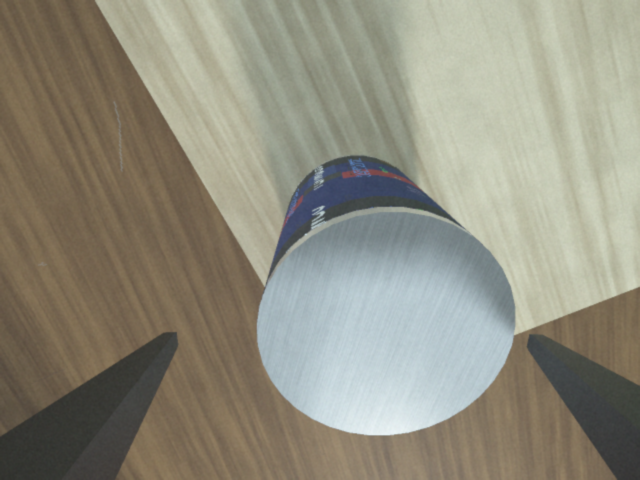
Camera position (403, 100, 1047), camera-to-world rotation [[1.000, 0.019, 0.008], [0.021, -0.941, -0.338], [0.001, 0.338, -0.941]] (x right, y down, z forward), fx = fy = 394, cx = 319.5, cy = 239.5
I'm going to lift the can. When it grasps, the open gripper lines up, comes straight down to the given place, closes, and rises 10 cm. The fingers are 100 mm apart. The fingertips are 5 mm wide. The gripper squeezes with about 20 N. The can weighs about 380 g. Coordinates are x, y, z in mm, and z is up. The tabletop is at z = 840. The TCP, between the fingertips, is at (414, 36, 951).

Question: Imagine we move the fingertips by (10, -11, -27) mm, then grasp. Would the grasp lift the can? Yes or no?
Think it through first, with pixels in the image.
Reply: Open fingertips: (233, 322) and (510, 324)
Their height above the table: 84 mm
Way in: clear.
The fingers overlap it by 26 mm from their tips.
Width at the pads: 72 mm
Once gripped, the pads press on it about 10° from head-on.
Weight: about 380 g
Center of mass: (364, 261), 12 mm horizontally from the middle of where it's gripped
The pads can hold that.
Answer: Yes
